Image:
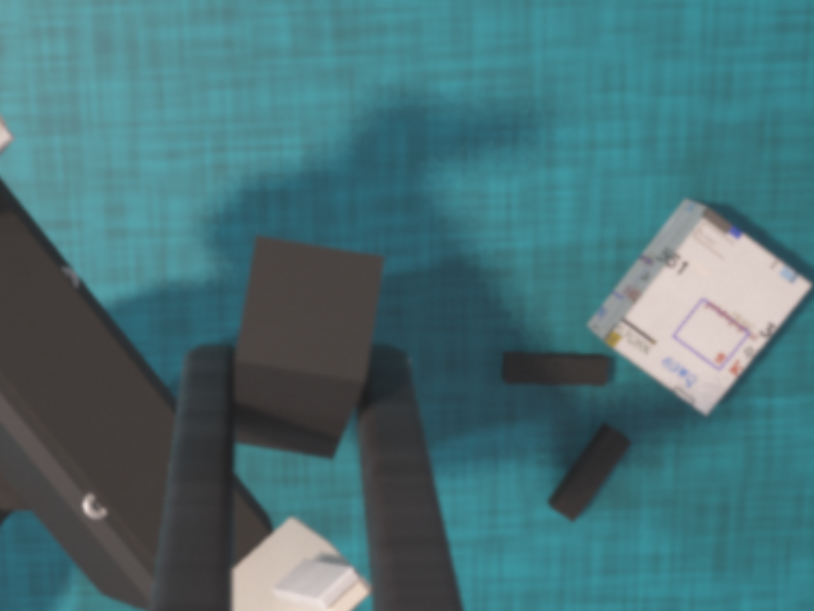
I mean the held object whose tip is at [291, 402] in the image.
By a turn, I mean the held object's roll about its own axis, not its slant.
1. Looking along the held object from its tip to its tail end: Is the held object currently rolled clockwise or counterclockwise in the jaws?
counterclockwise
